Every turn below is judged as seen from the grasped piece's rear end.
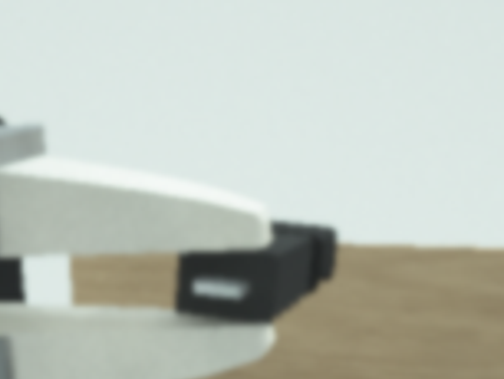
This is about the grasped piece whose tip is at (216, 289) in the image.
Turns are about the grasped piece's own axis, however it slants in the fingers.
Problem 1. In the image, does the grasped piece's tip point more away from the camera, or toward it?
Toward
